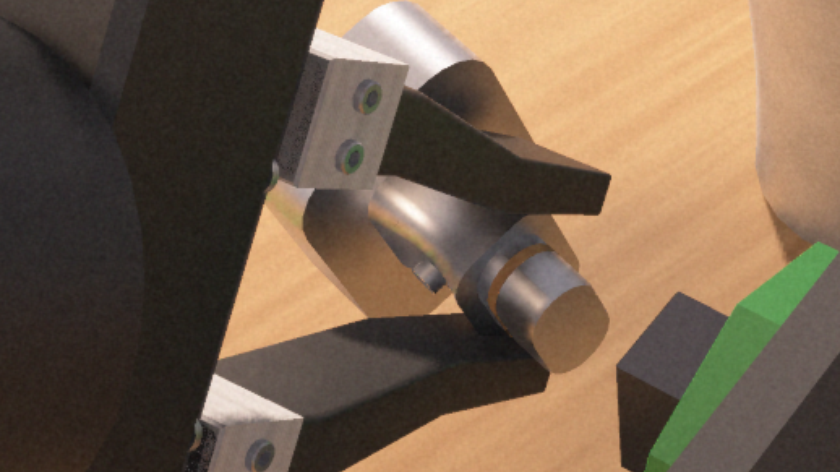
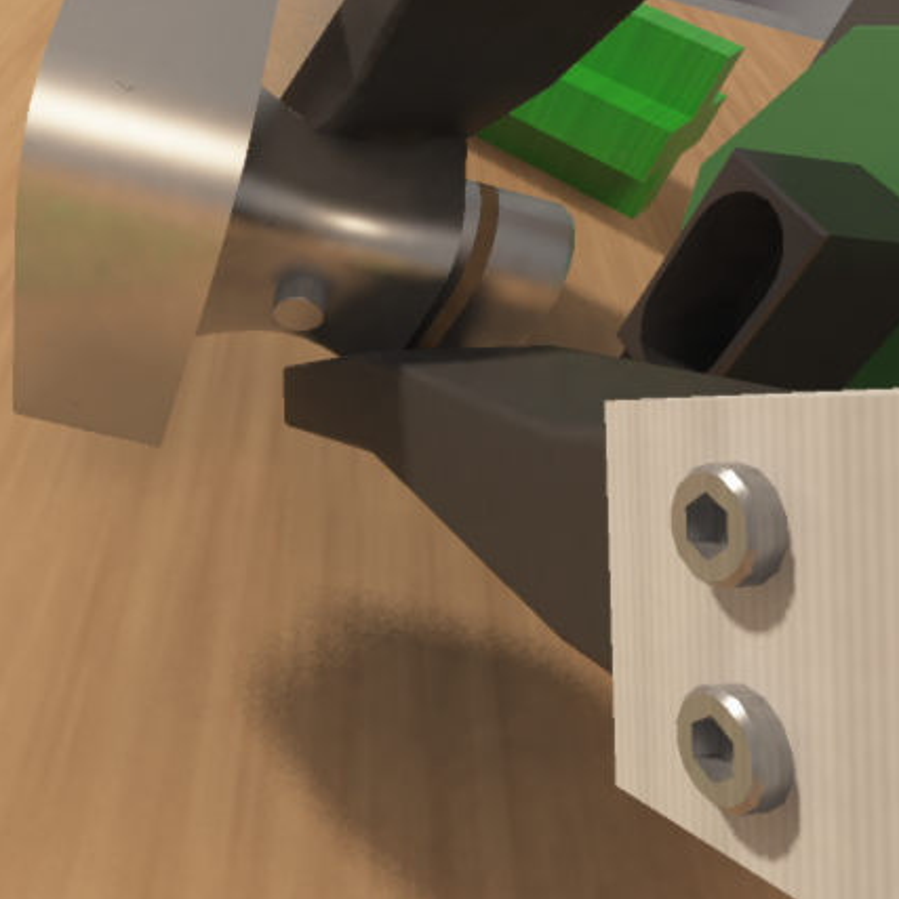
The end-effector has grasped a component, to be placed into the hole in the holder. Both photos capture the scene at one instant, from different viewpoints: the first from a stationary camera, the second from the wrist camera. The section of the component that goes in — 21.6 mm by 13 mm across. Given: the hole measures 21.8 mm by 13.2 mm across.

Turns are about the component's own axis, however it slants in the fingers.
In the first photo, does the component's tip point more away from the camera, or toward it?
Toward
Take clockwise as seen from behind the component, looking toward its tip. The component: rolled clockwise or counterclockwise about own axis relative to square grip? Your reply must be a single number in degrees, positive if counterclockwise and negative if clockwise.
31
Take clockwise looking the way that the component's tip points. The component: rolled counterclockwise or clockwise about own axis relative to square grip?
Counterclockwise
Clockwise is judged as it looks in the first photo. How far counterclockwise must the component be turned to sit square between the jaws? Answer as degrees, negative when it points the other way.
31
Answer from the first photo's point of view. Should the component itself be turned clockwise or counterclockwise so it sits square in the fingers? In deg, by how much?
31° counterclockwise
